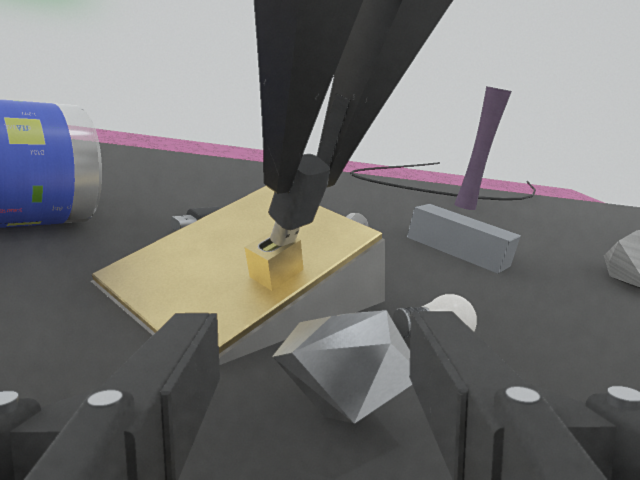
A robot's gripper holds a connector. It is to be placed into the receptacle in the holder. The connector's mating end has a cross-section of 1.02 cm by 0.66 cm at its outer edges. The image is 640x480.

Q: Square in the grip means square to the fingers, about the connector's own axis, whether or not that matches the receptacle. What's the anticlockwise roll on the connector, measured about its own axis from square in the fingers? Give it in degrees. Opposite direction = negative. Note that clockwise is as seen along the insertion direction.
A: 1
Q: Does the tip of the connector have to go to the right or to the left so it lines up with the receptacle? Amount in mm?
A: left, 3.9 mm
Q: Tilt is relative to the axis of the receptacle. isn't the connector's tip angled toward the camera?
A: no
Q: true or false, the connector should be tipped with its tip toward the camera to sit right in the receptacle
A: true
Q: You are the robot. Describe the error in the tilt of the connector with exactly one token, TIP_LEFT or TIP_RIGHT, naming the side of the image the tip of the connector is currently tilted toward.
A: TIP_LEFT
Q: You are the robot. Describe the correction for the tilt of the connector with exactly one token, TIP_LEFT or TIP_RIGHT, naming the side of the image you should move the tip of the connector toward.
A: TIP_RIGHT
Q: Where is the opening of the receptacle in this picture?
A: (272, 243)
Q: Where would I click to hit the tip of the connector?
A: (282, 238)
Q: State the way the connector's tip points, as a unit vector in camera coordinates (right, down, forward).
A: [-0.31, 0.74, 0.60]
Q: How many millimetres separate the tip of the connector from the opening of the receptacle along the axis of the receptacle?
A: 1.7 mm
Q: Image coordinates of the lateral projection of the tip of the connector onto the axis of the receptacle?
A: (272, 239)
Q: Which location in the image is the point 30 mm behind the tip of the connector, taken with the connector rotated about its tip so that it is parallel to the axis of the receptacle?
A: (274, 164)
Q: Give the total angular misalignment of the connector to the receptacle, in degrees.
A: 22°
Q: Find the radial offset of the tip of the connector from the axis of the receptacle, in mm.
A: 3.9 mm
